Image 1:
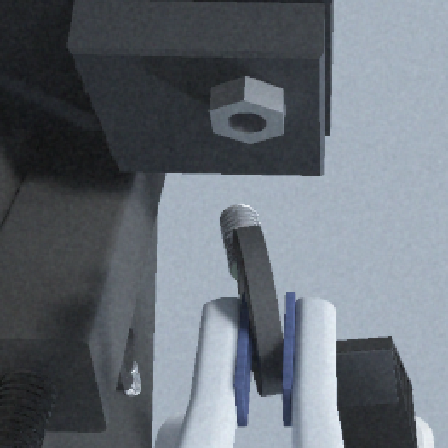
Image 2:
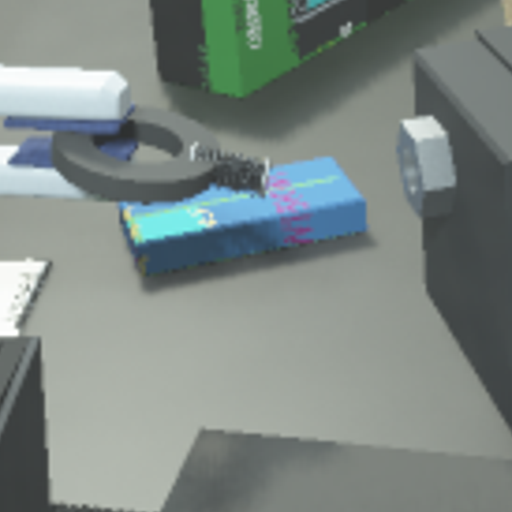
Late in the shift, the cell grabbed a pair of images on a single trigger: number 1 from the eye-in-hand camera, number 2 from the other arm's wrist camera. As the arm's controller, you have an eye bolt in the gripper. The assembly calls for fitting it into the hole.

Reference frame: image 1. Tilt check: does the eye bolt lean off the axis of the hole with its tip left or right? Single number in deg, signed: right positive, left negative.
-11.3

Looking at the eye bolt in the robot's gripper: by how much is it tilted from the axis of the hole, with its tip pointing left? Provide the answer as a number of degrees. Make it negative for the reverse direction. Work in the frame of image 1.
+11.3

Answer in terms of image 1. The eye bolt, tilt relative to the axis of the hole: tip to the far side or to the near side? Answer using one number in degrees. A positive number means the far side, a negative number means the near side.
+20.5

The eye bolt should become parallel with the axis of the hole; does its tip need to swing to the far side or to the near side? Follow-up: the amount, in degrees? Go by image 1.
near side, 20.5°

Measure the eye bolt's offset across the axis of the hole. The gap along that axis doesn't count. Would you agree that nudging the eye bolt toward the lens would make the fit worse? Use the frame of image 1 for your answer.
Yes

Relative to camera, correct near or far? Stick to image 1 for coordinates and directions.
Far
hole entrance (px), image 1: x=247, y=122
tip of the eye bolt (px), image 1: x=238, y=217
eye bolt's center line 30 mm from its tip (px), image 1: x=272, y=375
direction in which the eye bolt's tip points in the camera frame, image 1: [-0.21, -0.71, 0.67]
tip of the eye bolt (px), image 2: x=267, y=178
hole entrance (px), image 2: x=410, y=169
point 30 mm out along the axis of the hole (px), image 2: x=195, y=205
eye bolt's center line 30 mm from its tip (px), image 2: x=57, y=136
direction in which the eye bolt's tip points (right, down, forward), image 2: [0.98, 0.19, -0.09]
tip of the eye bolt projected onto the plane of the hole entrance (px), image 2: x=401, y=156
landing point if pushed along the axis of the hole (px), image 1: x=245, y=109
